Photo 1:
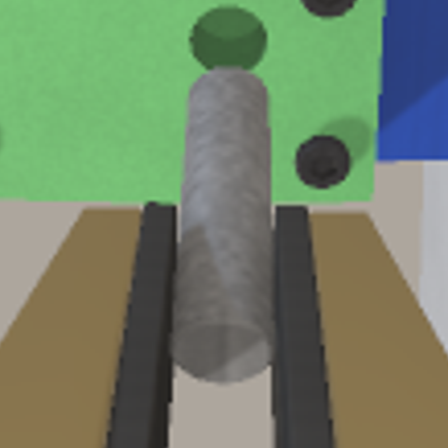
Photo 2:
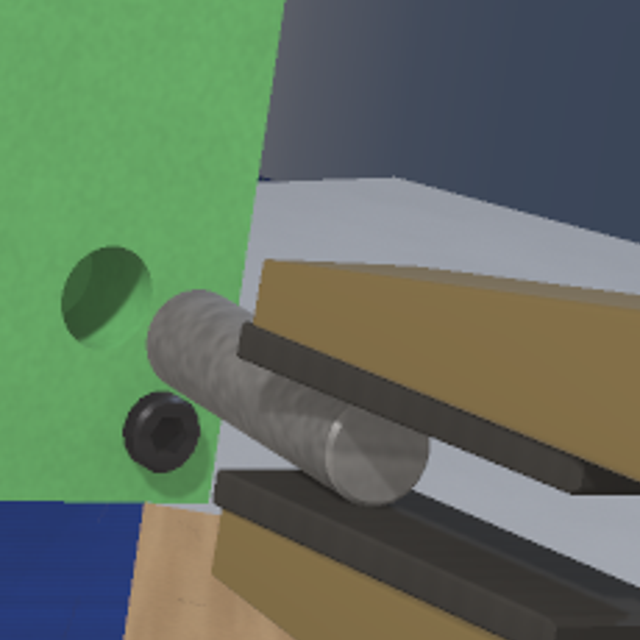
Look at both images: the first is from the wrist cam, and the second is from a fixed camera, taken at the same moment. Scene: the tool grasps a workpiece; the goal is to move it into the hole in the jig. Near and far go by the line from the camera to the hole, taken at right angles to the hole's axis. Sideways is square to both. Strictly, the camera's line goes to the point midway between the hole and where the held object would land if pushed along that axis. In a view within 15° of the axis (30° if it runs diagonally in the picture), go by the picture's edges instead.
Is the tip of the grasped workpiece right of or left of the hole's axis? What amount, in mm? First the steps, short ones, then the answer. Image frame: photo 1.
Tip at (228, 97), hole at (228, 41)
Gap along the axis ≈ 11.6 mm
Pushed straight in, it lands at (229, 41)
Its miss has a component of 0.7 px right
Scale that way ≈ 10.21 px/mm
Offset = 0.7 / 10.21 = 0.1 mm
Answer: right, 0.1 mm
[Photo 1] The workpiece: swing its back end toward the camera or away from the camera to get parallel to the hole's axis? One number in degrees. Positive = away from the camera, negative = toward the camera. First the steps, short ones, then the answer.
Tip at (228, 97)
20 mm back along its center line: (225, 256)
If it were straight, that would be at (226, 225)
The difference has a component of 33.7 px away from the camera
At about 10.79 px/mm, that's 33.7 / 10.79 = 3.1 mm
Its back end leans asin(3.1 / 20) = 9° that way, so its tip points toward the camera
Answer: -9
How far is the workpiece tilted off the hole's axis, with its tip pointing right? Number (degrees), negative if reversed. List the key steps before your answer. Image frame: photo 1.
Tip at (228, 97)
20 mm back along its center line: (225, 256)
If it were straight, that would be at (226, 225)
The difference has a component of 1.4 px left
At about 13.45 px/mm, that's 1.4 / 13.45 = 0.1 mm
Its back end leans asin(0.1 / 20) = 0° that way
Answer: 0
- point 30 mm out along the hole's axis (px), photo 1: (226, 213)
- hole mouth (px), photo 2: (107, 297)
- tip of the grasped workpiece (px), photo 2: (192, 339)
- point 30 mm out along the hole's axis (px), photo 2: (341, 409)
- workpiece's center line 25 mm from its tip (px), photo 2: (347, 432)
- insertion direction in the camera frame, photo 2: [-0.43, -0.12, 0.89]
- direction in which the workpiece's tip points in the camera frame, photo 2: [-0.29, -0.10, 0.95]
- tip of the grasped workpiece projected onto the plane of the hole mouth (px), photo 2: (107, 298)
